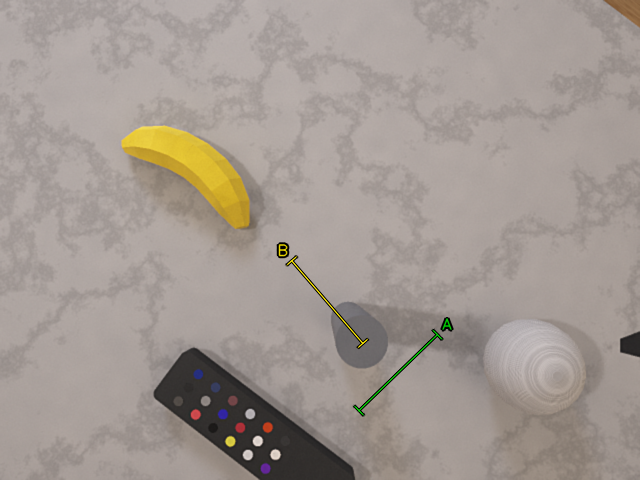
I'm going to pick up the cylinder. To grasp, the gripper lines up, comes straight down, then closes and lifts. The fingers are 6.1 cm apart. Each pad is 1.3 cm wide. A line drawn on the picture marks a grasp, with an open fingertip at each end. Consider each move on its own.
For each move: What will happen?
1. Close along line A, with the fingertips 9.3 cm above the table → The fingers miss it, and close on air.
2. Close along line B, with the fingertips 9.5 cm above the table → A finger hits the cylinder on the way in.
